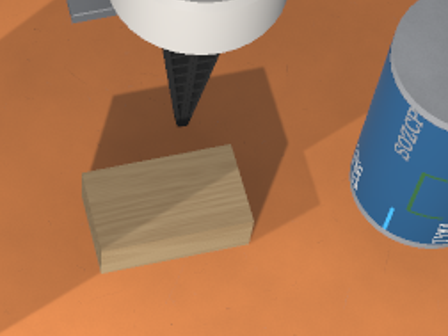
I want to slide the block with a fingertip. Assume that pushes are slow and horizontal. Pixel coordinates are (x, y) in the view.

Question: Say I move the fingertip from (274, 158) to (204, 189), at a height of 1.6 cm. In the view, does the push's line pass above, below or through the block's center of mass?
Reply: Through it

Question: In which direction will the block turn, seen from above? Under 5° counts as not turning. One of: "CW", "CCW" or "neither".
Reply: neither
